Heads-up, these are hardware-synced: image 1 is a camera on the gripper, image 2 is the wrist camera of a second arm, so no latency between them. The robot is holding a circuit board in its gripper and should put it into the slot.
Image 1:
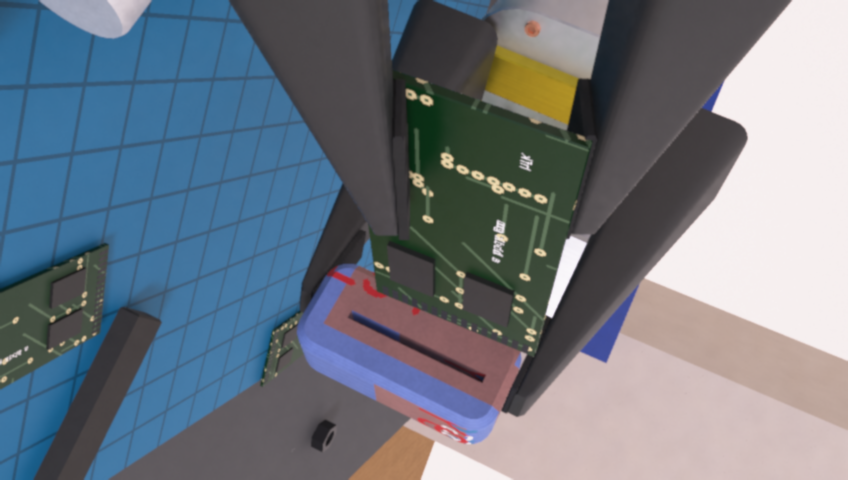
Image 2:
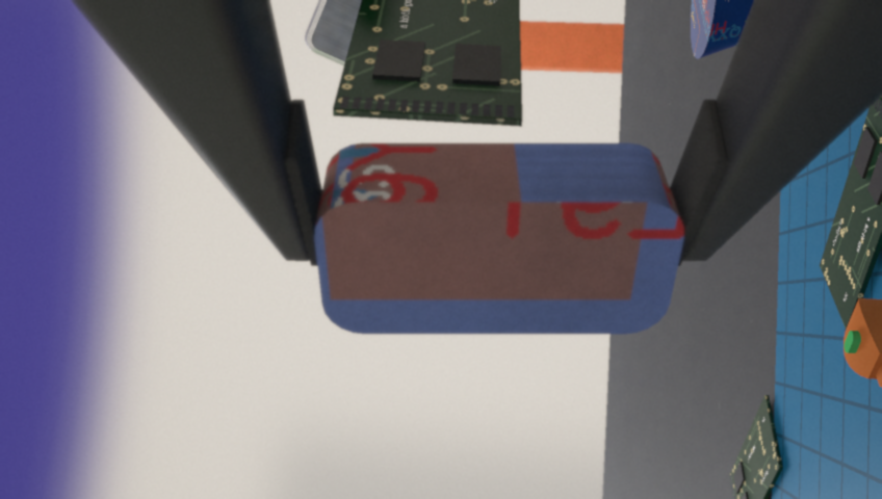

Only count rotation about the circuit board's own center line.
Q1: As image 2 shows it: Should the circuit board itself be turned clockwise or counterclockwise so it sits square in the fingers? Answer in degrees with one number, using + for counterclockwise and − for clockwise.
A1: -25

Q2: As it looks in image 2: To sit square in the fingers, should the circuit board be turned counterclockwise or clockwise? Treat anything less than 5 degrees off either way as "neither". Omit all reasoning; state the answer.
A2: Clockwise
